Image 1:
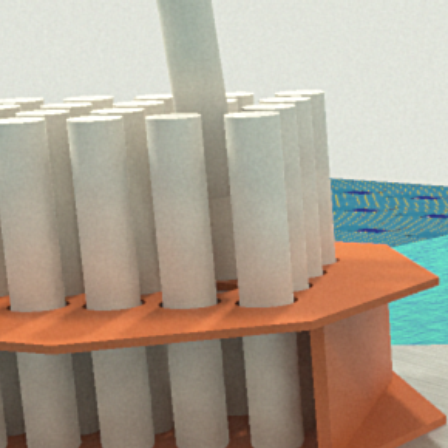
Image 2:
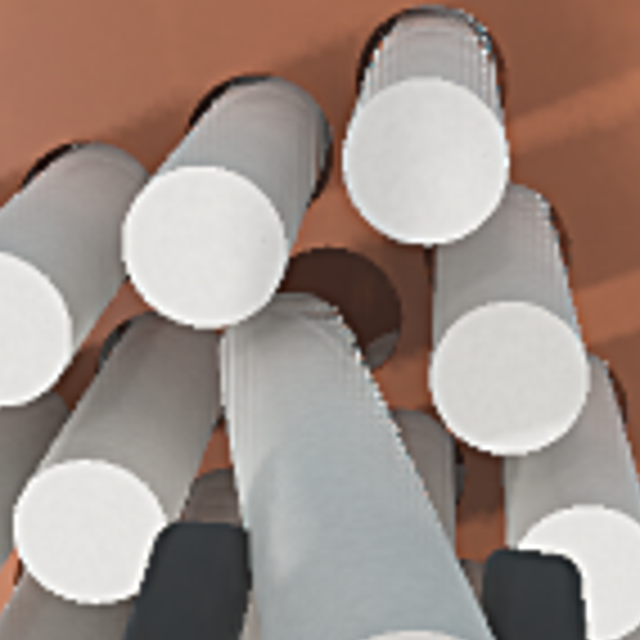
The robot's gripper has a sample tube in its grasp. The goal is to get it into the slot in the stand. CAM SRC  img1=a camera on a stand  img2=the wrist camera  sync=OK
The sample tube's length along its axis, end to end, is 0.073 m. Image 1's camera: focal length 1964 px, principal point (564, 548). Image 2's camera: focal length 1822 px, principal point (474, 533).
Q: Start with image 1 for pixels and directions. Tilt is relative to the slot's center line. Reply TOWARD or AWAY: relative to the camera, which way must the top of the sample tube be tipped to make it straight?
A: AWAY

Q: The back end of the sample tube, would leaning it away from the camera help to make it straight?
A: Yes

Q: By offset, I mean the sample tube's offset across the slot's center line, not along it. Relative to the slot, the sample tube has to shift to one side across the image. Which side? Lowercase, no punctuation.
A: left

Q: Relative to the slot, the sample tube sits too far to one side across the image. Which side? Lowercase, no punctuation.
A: right

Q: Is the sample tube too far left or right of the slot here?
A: right

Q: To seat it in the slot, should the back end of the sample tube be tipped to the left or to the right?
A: right

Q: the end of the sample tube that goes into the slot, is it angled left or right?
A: right

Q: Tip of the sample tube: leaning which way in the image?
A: Right
